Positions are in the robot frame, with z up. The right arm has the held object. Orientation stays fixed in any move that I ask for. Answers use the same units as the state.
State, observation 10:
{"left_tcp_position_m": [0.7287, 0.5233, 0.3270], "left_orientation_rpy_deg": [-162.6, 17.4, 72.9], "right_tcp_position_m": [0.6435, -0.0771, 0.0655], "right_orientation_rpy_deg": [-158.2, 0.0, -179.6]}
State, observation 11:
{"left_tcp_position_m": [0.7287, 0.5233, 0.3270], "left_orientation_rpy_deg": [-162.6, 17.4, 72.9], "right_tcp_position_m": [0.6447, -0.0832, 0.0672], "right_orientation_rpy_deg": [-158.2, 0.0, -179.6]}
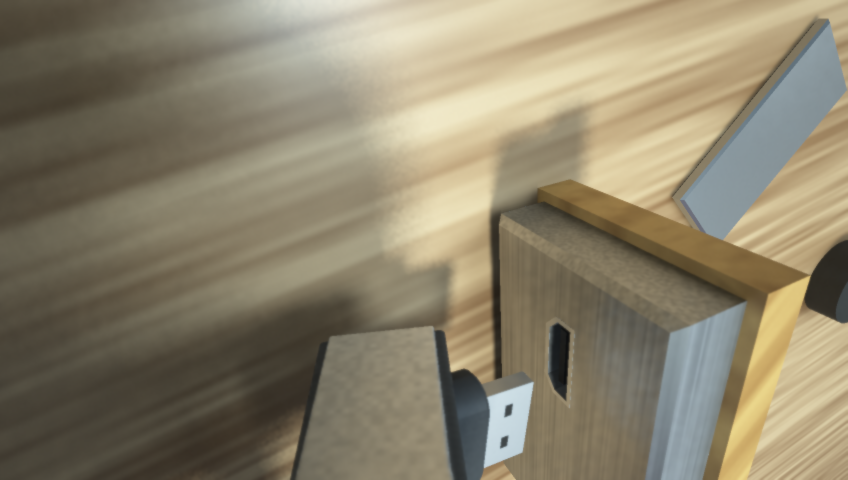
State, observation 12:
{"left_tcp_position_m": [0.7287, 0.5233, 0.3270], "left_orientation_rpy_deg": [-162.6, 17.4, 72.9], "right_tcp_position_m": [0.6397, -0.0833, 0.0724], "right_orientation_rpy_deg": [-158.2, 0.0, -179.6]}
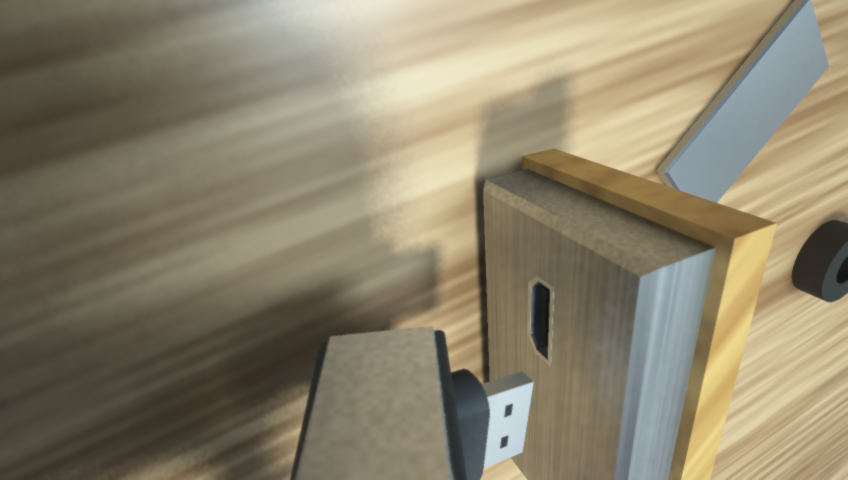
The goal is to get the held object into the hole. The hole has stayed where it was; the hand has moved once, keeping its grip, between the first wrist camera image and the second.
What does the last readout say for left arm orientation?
[-162.6, 17.4, 72.9]
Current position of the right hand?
[0.6397, -0.0833, 0.0724]
